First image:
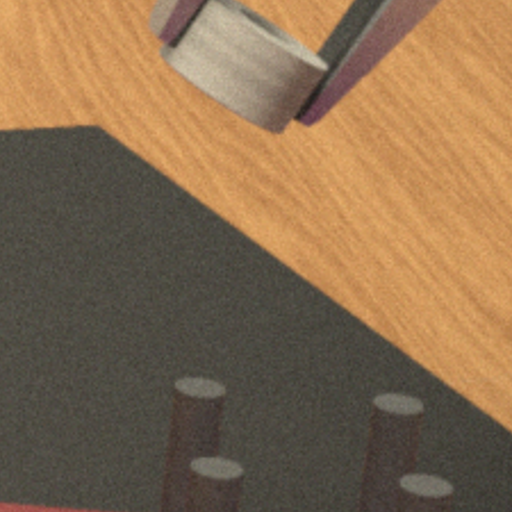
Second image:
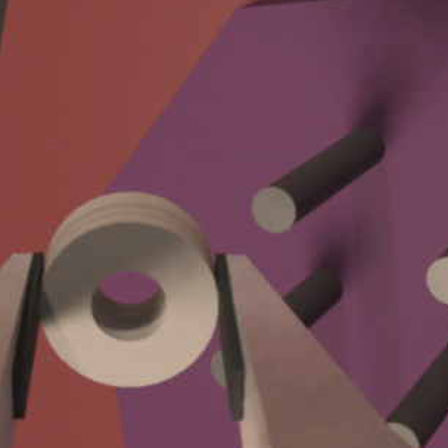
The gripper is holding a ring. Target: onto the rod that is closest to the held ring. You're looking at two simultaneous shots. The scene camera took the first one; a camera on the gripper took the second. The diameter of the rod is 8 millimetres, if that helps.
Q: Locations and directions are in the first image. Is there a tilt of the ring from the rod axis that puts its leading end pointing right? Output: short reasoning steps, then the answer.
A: Leading end at (219, 92)
10 mm back along its center line: (256, 40)
If it were straight, that would be at (227, 32)
The difference has a component of 29.6 px right
At about 6.45 px/mm, that's 29.6 / 6.45 = 4.6 mm
Its tail end leans asin(4.6 / 10) = 27° that way, so its leading end points left
Answer: No
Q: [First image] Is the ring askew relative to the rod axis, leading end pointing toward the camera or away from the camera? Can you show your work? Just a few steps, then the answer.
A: If it were straight, the ring would be seen about 73° from end-on
It's seen about 83° from end-on
Its tail end leans 83 - 73 = 10° away from the camera, so its leading end points toward the camera
Answer: Toward
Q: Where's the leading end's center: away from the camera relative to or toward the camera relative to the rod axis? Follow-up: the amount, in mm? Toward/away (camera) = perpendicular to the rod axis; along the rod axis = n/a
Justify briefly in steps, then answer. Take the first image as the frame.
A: The first image: leading end at (219, 92), rod at (200, 387)
The second image: leading end at (129, 270), rod at (273, 210)
Let g be the gap along the axis, d the offset away from the first image's camera, and s the offset to the right in the first image
s ≈ -2.7 mm
In the first image it looks 46.4 mm out along the axis: 0.93 g + 0.37 d = 46.4
In the second image it looks 21.2 mm out along the axis: 0.48 g - 0.76 d - 0.44 s = 21.2
Solving: g = 48.2 mm, d = 4.1 mm
Answer: Away, 4.1 mm
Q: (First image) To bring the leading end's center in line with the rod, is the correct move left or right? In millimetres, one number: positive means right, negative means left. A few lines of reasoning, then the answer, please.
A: Leading end at (219, 92), rod at (200, 387)
Gap along the axis ≈ 48.4 mm
Pushed straight on, it lands at (184, 376)
Its miss has a component of 17.1 px left
Scale that way ≈ 6.25 px/mm
Offset = 17.1 / 6.25 = 2.7 mm
Answer: 2.7
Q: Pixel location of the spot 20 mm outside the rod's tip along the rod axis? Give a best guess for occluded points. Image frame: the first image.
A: (214, 271)
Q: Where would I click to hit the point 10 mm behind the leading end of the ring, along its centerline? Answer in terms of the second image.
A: (129, 298)
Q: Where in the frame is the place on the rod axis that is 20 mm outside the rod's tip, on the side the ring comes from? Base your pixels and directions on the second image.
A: (223, 244)
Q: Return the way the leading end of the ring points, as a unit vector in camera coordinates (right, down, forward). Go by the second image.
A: [0.00, -0.34, 0.94]
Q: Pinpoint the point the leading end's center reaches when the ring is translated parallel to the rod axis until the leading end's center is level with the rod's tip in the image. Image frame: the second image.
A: (268, 182)
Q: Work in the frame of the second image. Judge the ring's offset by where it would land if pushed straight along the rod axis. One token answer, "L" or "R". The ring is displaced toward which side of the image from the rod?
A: L
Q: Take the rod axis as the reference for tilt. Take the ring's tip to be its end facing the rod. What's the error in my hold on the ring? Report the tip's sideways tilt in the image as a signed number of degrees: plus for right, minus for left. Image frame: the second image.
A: -29°
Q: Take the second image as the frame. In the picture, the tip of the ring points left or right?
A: left
